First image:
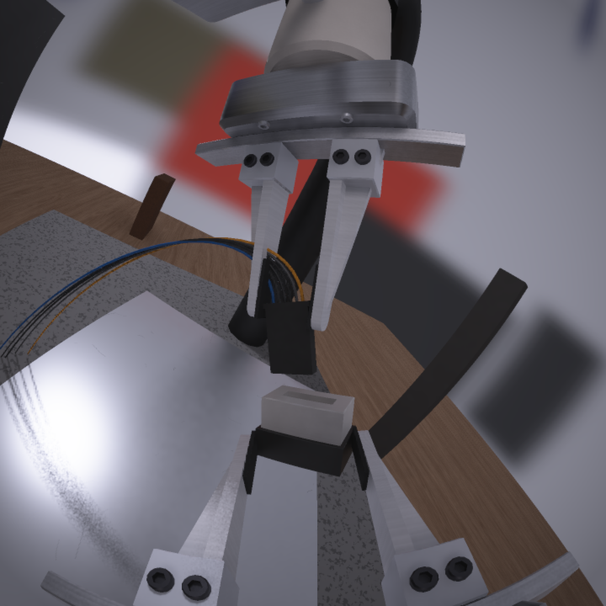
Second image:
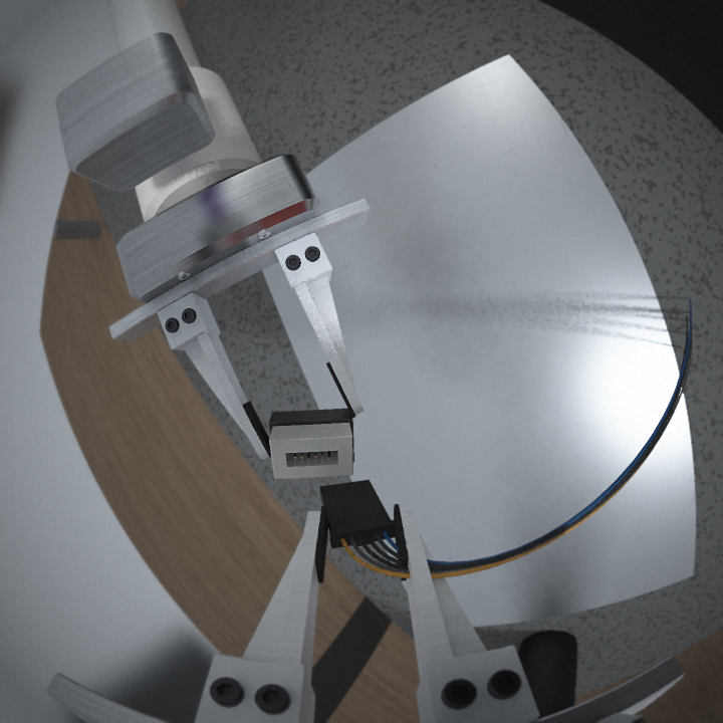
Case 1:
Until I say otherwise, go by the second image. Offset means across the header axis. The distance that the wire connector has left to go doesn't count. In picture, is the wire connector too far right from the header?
Yes

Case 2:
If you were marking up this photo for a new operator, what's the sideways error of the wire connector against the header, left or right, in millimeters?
Right, 11.0 mm

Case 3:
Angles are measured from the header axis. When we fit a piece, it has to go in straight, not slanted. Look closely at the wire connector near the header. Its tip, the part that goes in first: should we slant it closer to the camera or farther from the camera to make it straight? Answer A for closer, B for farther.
A

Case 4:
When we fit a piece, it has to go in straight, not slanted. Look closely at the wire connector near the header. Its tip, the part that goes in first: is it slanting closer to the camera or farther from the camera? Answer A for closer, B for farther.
B

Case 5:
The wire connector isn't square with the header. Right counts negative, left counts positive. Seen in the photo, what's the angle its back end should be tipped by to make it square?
7°

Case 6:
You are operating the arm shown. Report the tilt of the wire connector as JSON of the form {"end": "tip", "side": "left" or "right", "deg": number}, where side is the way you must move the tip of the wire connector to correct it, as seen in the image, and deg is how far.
{"end": "tip", "side": "right", "deg": 7}

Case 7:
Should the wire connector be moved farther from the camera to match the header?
No
